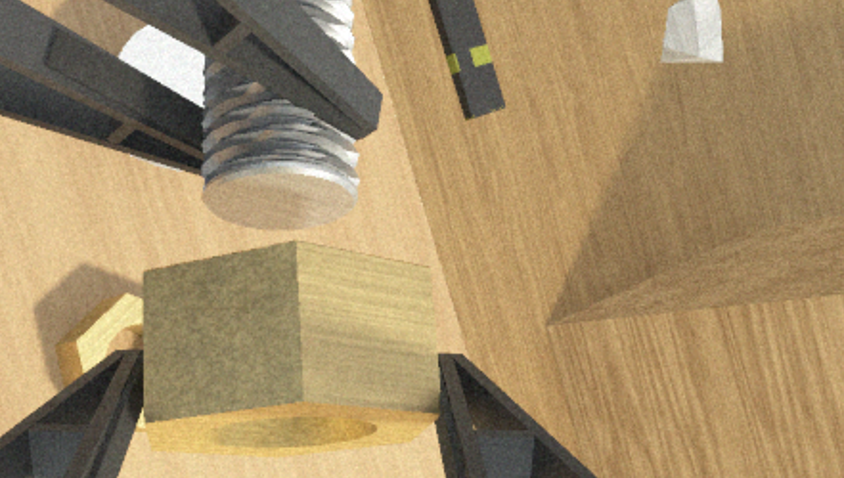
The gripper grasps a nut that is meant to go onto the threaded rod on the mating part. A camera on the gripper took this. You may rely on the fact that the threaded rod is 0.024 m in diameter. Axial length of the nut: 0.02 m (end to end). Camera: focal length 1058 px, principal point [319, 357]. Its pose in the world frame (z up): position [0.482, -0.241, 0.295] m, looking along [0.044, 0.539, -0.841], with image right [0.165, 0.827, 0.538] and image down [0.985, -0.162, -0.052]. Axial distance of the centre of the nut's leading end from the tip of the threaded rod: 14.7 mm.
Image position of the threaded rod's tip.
[280, 203]

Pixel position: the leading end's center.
[282, 292]

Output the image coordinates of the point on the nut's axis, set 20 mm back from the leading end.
[288, 430]

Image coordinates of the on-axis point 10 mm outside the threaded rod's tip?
[281, 267]

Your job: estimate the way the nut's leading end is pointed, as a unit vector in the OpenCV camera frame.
[-0.05, -0.97, 0.24]

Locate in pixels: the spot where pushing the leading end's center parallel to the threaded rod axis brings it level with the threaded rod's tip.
[281, 197]

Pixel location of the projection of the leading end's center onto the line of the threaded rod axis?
[281, 297]

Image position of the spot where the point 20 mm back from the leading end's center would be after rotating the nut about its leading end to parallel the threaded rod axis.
[283, 430]

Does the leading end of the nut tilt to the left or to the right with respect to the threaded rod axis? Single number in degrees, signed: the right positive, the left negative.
-2

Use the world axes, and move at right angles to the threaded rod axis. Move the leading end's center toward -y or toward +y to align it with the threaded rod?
+y

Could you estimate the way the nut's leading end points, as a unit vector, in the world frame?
[-0.95, 0.24, -0.18]

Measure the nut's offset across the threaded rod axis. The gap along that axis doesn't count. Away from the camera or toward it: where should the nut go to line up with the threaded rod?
Away from it

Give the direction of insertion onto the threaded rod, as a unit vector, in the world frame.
[-0.95, 0.28, -0.17]

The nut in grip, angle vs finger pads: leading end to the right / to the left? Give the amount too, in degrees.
left, 4°

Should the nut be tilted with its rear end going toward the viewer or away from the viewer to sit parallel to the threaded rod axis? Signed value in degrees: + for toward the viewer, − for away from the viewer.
1

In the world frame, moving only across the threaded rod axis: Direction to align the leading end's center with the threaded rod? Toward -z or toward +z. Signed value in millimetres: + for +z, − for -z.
-2.0
